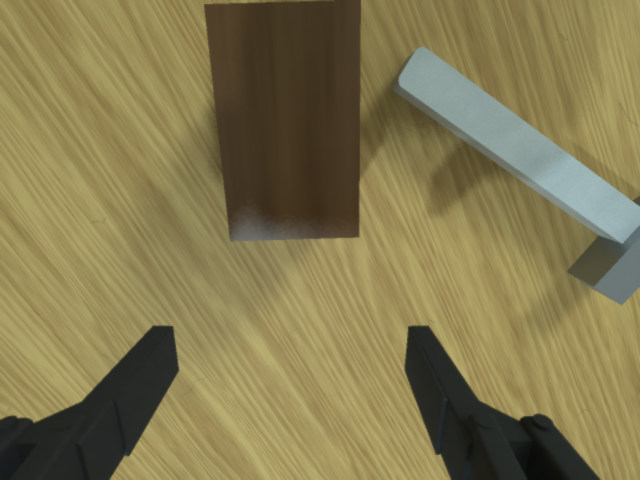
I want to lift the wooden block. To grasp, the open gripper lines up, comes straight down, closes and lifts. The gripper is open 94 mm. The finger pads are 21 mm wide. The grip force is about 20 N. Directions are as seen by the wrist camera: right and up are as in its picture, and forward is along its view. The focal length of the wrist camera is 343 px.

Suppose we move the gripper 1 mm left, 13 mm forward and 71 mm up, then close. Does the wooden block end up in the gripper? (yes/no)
yes

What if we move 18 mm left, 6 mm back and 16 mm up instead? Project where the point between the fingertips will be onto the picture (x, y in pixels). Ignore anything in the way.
(245, 311)

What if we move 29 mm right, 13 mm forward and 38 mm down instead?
(359, 423)

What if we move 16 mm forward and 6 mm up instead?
(294, 323)

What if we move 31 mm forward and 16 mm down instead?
(296, 360)
